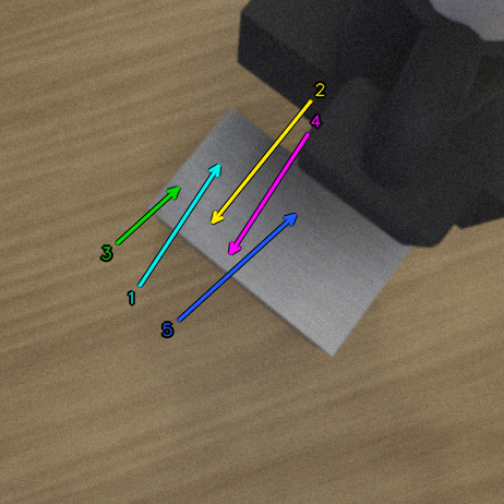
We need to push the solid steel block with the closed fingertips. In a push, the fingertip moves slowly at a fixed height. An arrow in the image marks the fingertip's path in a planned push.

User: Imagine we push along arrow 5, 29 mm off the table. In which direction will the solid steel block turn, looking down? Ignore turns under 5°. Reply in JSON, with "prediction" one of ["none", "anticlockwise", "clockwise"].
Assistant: {"prediction": "none"}
